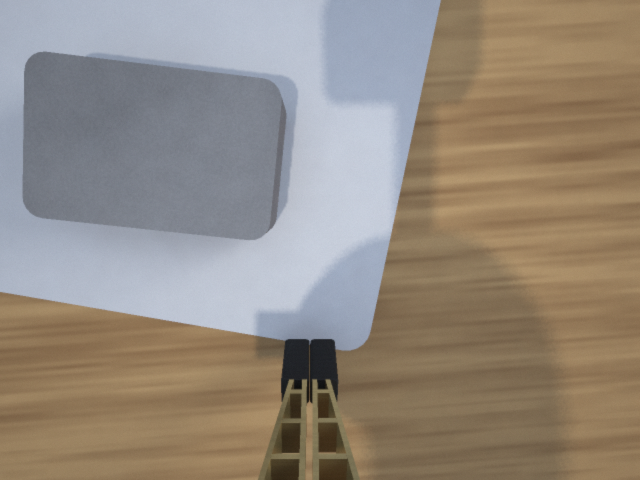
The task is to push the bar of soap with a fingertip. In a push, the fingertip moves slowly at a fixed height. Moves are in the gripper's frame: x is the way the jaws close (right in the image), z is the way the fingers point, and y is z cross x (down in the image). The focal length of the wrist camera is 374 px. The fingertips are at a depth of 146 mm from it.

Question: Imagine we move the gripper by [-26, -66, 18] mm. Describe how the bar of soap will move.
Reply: It slides, and turns counterclockwise by about 25° (seen from above).

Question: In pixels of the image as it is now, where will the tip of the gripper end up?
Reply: [239, 173]

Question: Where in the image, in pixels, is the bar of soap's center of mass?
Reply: [165, 153]

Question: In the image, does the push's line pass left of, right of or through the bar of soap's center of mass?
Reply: Right of it
